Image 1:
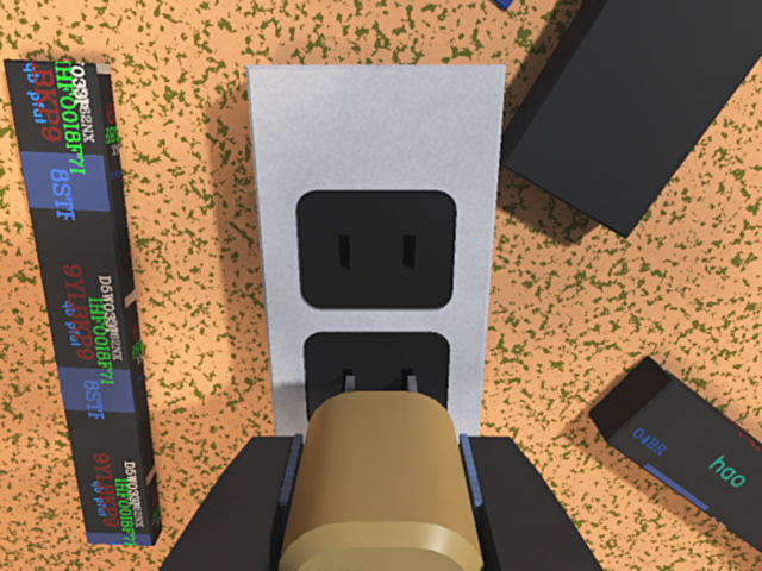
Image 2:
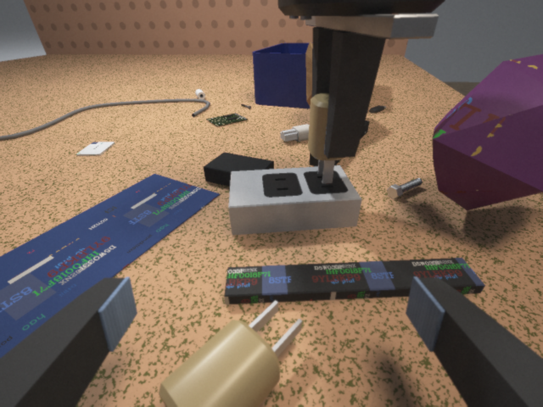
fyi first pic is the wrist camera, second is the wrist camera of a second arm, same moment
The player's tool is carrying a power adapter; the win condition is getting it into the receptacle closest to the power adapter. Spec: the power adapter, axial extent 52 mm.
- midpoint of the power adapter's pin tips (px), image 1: (381, 388)
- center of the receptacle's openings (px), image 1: (376, 383)
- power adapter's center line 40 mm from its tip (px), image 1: (381, 534)
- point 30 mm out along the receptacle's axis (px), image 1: (375, 479)
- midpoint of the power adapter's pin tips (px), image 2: (324, 178)
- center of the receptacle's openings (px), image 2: (324, 181)
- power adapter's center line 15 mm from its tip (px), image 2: (326, 157)
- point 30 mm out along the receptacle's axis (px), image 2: (329, 138)
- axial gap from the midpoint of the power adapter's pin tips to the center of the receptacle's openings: 1.8 mm
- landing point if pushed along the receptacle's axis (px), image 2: (324, 180)
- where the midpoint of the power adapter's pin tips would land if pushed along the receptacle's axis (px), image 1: (381, 383)
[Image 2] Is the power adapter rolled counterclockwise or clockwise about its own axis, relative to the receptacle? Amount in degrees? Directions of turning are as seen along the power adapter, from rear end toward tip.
0°
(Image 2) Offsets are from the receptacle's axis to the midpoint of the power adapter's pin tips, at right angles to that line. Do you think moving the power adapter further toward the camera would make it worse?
No
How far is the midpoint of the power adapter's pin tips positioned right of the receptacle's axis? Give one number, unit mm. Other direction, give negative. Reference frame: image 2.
-0.3
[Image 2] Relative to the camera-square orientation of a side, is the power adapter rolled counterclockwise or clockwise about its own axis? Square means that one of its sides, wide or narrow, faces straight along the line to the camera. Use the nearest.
counterclockwise
